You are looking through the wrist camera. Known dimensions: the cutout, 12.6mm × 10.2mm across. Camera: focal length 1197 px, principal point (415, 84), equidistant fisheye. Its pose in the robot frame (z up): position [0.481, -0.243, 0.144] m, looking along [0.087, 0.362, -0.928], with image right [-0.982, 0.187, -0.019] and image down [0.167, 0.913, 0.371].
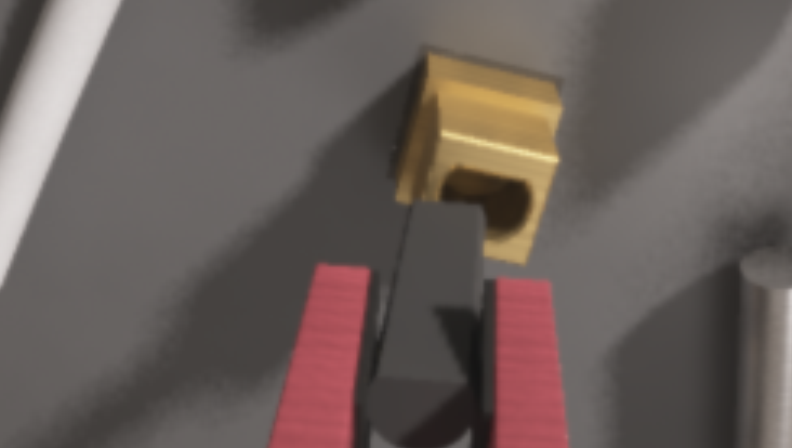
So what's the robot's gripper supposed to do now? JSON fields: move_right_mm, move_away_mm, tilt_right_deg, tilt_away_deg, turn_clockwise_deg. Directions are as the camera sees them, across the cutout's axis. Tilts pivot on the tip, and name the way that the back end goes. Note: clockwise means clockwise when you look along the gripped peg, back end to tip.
{"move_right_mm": 5.6, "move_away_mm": -2.5, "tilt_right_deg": 4, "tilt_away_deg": 3, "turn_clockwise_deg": 11}
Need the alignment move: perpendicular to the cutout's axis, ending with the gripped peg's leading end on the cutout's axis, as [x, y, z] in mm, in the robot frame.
[-5.8, -2.0, -0.3]
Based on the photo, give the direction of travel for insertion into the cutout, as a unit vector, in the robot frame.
[0.03, 0.07, -1.00]
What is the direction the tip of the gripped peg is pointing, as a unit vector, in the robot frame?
[-0.03, 0.12, -0.99]
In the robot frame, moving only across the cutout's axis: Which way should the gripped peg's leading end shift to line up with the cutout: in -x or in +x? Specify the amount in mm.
5.8 mm -x
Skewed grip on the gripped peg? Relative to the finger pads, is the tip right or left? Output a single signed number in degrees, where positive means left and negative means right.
-2
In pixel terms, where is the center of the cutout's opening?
(484, 201)
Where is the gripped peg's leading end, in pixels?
(445, 223)
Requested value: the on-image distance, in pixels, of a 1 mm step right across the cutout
7.3
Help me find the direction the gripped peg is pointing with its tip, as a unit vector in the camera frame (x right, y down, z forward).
[0.07, -0.26, 0.96]
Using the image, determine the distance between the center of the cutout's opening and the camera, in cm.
16.5 cm
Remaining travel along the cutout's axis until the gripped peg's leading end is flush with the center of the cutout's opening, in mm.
0.6 mm
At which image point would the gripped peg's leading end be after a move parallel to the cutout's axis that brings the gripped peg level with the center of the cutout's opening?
(445, 221)
